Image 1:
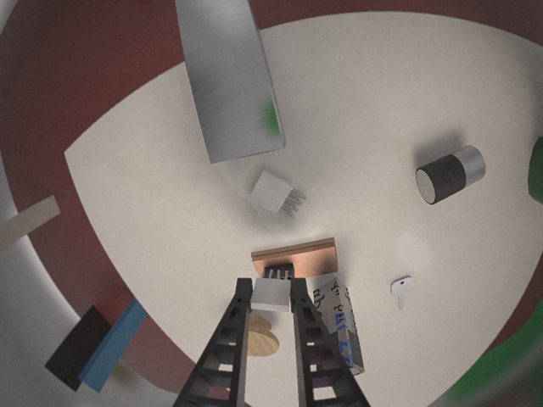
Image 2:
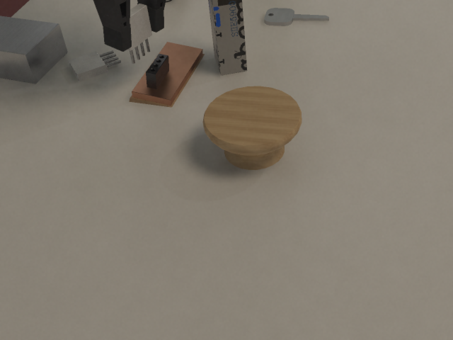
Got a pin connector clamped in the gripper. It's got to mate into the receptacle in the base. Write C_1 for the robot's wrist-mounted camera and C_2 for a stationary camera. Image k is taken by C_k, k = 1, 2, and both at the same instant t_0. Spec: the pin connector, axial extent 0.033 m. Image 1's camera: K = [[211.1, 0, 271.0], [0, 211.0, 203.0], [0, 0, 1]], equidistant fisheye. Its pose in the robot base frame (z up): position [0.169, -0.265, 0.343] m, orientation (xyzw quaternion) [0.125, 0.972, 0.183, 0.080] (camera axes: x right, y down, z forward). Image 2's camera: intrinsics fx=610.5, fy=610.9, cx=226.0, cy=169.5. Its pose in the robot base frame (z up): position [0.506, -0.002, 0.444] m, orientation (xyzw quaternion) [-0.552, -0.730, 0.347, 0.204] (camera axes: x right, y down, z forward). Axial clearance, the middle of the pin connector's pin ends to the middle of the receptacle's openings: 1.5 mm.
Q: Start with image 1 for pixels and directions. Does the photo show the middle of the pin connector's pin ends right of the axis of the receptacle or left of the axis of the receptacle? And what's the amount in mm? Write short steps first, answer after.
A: Tip at (275, 270), receptacle at (278, 280)
Gap along the axis ≈ 1.5 mm
Pushed straight in, it lands at (275, 269)
Its miss has a component of 3.9 px left
Scale that way ≈ 1.44 px/mm
Offset = 3.9 / 1.44 = 2.7 mm
Answer: left, 2.7 mm
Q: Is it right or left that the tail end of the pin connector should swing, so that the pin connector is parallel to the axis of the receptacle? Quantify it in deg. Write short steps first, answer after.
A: Tip at (275, 270)
30 mm back along its center line: (270, 304)
If it were straight, that would be at (271, 307)
The difference has a component of 2.1 px left
At about 1.77 px/mm, that's 2.1 / 1.77 = 1.2 mm
Its tail end leans asin(1.2 / 30) = 2° that way, so its tip points right
Answer: right, 2 deg
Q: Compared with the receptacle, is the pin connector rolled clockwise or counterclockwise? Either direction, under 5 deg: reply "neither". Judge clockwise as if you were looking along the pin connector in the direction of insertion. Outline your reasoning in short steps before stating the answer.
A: Across its tip, its midline runs from (262, 269) to (288, 271)
Matched to the receptacle, that would run from (263, 272) to (287, 268)
So it's rolled about 16° clockwise
Answer: clockwise
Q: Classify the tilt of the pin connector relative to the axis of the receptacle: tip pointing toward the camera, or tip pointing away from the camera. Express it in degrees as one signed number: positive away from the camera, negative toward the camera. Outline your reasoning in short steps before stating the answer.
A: Tip at (275, 270)
30 mm back along its center line: (270, 304)
If it were straight, that would be at (271, 307)
The difference has a component of 2.9 px toward the camera
At about 0.94 px/mm, that's 2.9 / 0.94 = 3.1 mm
Its tail end leans asin(3.1 / 30) = 6° that way, so its tip points away from the camera
Answer: +6
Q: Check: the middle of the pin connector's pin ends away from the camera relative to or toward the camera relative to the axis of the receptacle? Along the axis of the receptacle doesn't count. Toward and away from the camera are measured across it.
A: toward
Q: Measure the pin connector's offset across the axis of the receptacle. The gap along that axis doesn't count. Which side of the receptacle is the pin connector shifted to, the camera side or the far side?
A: The camera side, 11.2 mm.
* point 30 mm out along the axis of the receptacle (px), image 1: (275, 315)
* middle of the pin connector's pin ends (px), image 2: (141, 57)
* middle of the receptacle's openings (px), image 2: (157, 63)
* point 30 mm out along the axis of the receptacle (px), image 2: (154, 22)
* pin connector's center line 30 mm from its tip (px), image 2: (132, 15)
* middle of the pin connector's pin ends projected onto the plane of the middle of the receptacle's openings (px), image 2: (141, 58)
